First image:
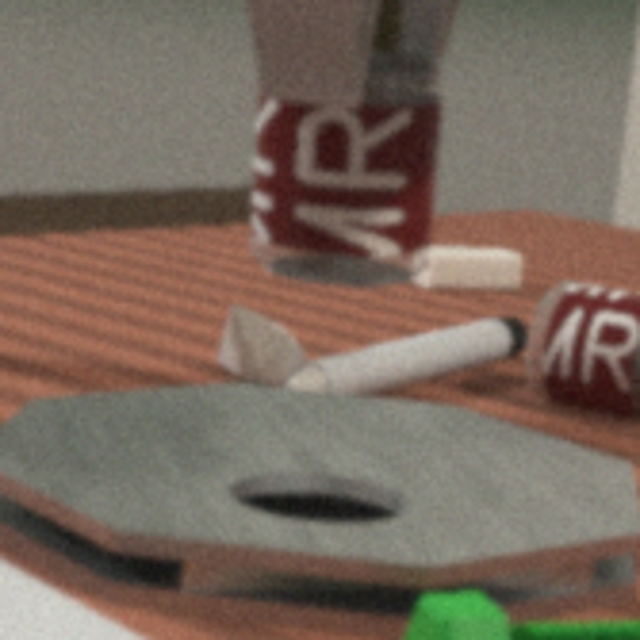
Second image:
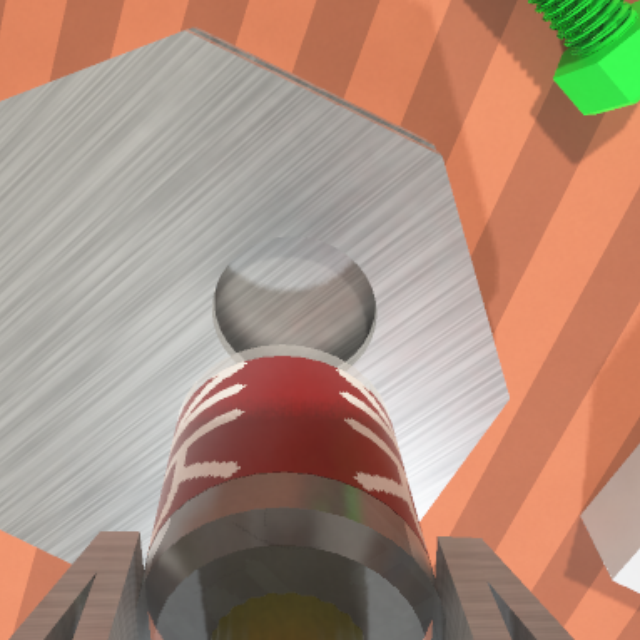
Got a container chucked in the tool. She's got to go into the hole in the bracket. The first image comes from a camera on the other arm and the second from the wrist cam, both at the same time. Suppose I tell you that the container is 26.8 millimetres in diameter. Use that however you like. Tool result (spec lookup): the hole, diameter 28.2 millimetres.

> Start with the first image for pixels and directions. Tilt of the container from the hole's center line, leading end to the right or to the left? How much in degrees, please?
1° right
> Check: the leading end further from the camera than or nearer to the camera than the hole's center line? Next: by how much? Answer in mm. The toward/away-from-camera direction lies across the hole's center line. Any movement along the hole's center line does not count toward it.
0.1 mm further
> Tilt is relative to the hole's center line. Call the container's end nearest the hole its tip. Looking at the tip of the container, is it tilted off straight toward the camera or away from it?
Away
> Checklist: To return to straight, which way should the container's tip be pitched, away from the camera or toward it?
The tip should be pitched 3° toward the camera.
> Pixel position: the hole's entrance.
[318, 496]
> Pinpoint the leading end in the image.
[339, 269]
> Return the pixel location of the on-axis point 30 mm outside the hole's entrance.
[336, 306]
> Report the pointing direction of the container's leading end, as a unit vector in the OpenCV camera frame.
[-0.05, 0.94, 0.35]
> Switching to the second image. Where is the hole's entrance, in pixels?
[292, 313]
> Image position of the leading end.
[282, 432]
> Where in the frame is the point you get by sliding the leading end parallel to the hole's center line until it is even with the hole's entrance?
[292, 314]
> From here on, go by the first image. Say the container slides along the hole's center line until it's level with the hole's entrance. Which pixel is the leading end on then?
[318, 496]
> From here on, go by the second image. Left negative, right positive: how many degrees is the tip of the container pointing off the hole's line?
-3°
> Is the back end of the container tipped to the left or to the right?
right
